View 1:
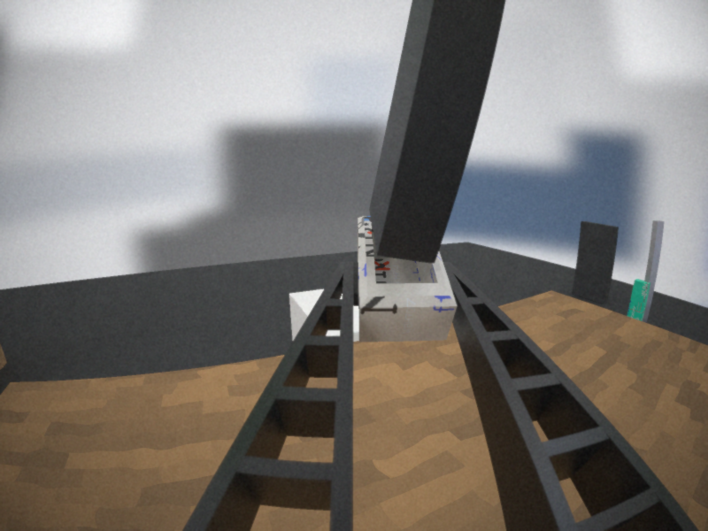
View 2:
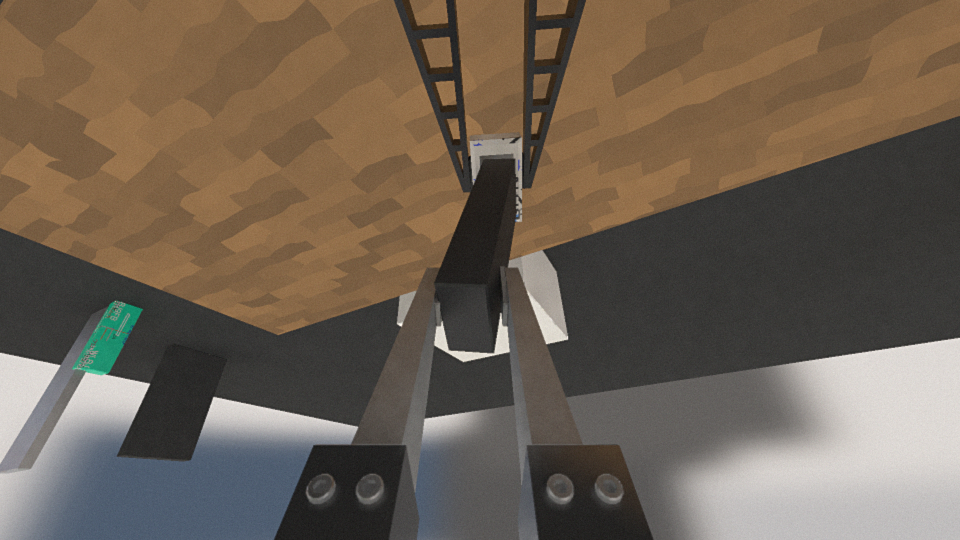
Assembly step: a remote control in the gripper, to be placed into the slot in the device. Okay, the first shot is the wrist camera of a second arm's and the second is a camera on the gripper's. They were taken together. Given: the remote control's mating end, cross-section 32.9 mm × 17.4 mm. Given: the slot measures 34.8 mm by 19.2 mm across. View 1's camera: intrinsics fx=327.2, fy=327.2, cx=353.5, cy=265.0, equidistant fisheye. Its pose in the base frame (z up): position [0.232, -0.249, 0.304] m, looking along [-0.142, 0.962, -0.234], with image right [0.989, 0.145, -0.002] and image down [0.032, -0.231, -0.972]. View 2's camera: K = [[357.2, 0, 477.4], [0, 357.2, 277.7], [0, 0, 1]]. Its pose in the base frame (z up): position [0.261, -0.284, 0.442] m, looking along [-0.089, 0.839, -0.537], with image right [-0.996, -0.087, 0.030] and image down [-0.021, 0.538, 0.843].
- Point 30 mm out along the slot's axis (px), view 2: (500, 203)
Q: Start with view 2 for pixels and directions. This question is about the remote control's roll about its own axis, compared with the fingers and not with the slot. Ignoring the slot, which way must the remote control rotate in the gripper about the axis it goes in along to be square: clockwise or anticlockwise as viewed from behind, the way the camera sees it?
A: clockwise
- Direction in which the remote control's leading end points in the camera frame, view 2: [0.16, -0.63, 0.76]
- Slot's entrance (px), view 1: (401, 249)
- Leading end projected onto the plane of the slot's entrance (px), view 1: (396, 251)
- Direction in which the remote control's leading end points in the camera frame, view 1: [-0.17, 0.83, 0.53]
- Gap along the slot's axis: 6.8 mm
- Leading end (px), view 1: (397, 234)
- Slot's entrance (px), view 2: (497, 185)
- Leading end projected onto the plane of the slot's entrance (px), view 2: (500, 183)
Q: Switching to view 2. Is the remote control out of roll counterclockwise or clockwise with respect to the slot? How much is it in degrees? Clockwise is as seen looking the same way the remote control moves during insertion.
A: Counterclockwise, 1 degree
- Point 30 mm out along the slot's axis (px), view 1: (408, 168)
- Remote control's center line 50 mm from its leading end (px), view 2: (488, 232)
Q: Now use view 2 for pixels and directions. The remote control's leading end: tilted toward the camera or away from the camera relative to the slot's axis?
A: Toward
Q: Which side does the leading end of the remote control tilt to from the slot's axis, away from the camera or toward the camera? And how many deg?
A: Toward, 5 degrees
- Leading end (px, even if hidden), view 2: (501, 186)
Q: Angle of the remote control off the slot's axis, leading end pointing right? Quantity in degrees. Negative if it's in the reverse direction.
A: +10
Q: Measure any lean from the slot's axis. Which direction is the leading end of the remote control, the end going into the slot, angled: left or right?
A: right
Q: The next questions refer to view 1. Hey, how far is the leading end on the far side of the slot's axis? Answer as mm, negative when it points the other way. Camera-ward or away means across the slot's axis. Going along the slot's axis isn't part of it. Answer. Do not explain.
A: -1.3
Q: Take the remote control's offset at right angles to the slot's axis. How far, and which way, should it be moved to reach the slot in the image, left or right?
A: 1.6 mm right
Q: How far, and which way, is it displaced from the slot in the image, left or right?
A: 1.6 mm left
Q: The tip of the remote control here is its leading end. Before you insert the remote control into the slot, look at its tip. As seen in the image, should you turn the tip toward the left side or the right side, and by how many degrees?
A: The right side, 8 degrees
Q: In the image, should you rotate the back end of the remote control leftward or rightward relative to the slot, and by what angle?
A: Leftward, 8°
